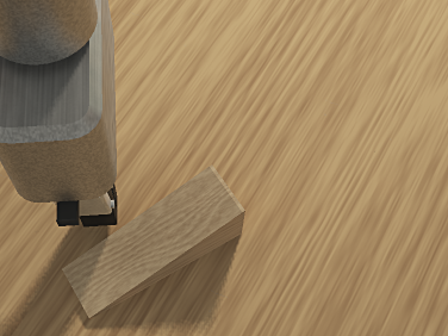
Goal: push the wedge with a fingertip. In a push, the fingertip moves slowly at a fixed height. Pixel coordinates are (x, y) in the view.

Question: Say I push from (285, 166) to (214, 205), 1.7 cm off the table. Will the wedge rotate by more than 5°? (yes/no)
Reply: no
